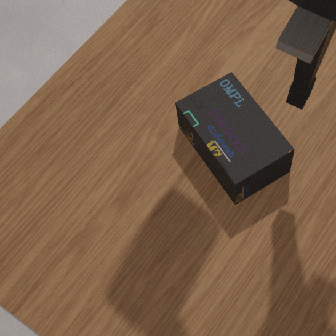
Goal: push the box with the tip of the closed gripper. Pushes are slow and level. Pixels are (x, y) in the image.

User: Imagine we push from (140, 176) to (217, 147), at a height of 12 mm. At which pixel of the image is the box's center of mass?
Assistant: (233, 137)

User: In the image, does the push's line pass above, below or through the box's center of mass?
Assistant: Through it

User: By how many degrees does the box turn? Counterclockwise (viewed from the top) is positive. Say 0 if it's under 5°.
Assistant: 0
